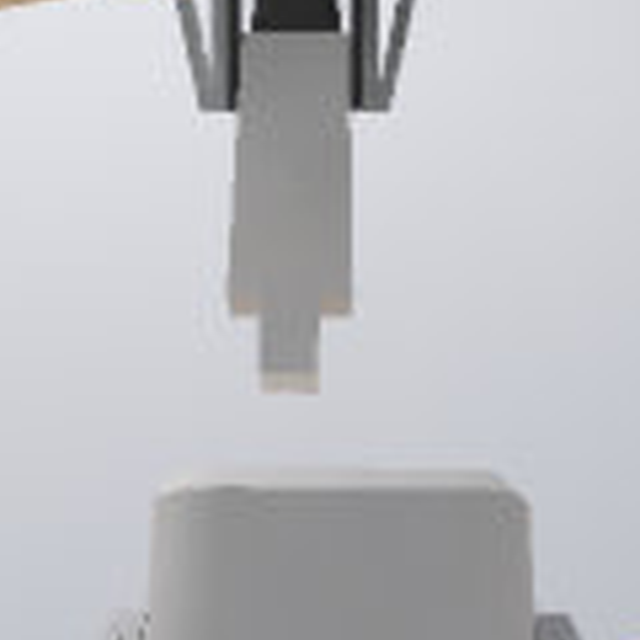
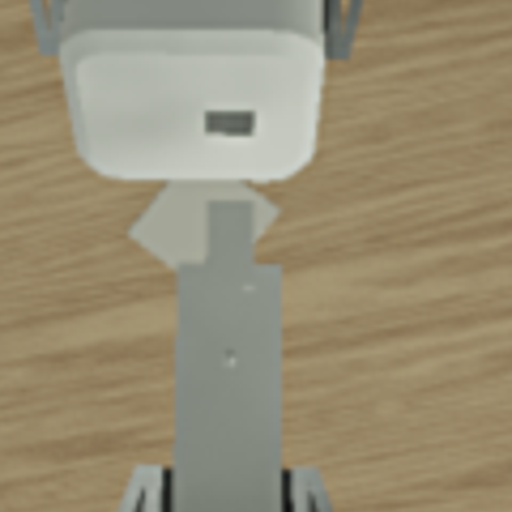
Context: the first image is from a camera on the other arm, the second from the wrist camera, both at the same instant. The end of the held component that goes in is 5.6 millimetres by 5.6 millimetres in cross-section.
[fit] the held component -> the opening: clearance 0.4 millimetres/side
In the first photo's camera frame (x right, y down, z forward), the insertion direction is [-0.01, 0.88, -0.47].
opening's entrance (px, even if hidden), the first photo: (289, 511)
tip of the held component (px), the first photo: (289, 383)
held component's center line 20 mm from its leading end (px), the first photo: (292, 195)
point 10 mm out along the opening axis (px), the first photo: (290, 403)
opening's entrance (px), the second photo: (229, 123)
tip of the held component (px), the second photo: (230, 209)
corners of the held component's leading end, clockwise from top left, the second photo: (207, 200), (254, 201), (253, 218), (207, 217)
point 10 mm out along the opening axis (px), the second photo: (228, 194)
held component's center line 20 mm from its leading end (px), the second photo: (228, 375)
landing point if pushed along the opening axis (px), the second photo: (231, 123)
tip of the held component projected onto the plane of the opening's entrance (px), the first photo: (286, 511)
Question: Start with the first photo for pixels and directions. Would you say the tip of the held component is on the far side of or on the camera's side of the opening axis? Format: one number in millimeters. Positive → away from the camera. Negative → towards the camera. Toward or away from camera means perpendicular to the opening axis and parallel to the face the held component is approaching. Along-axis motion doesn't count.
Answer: 0
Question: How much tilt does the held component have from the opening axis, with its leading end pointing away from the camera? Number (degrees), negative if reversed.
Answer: -4
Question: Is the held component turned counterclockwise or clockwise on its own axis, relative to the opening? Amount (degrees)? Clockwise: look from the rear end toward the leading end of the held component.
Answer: Can't tell exactly from this view: somewhere between 34° clockwise and 9° counterclockwise. I'd look again from closer, or from another side.
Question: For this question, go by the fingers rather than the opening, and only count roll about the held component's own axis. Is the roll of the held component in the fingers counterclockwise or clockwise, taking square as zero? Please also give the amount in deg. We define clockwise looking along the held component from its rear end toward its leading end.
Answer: Can't tell exactly from this view: probably between 8° clockwise and 34° counterclockwise. A closer look or another angle would help.
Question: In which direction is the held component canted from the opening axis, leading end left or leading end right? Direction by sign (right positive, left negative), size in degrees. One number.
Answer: 0
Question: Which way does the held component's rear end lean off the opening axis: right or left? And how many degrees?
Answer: 0°
